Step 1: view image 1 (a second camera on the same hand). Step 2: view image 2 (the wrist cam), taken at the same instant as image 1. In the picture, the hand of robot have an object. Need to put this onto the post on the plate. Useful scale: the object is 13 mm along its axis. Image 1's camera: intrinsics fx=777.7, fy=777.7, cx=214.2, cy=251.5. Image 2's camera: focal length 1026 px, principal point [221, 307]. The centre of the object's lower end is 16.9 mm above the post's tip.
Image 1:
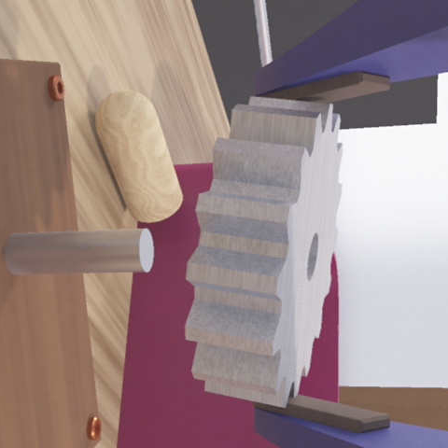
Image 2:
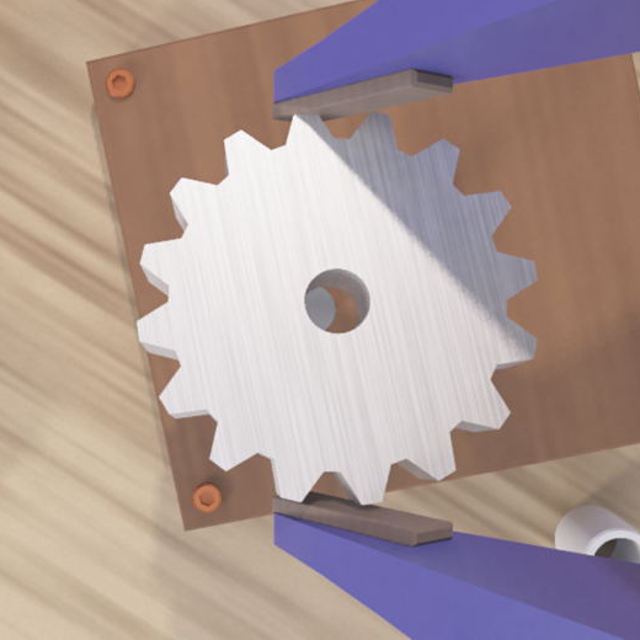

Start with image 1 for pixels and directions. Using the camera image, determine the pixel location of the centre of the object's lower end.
[237, 245]
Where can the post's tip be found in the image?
[146, 250]
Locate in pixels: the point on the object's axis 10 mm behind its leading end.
[294, 254]
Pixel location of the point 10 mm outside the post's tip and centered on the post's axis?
[201, 248]
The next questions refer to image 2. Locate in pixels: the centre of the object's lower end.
[327, 315]
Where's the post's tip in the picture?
[309, 309]
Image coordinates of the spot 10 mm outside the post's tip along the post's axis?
[311, 311]
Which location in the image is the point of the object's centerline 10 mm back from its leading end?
[334, 304]
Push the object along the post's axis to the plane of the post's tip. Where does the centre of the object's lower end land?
[323, 312]
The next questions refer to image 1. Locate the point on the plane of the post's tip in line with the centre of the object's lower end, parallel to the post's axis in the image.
[142, 248]
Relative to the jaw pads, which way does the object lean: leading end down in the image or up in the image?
up
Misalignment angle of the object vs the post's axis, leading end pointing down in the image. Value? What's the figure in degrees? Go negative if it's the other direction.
-10
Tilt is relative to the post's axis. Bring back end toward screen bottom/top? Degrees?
Toward screen top, 10°
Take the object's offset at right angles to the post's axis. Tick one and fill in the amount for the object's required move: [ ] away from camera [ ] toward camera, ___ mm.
Away from camera, 2.1 mm
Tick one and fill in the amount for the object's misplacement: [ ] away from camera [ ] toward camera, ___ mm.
Toward camera, 2.1 mm
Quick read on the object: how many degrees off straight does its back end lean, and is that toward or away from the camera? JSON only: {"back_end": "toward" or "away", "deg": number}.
{"back_end": "toward", "deg": 3}
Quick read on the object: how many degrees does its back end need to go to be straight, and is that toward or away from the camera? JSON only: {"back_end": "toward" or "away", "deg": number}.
{"back_end": "away", "deg": 3}
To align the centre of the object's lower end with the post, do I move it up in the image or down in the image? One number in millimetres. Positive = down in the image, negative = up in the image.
0.4
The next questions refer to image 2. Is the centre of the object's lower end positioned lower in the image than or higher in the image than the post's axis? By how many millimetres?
0.3 mm lower
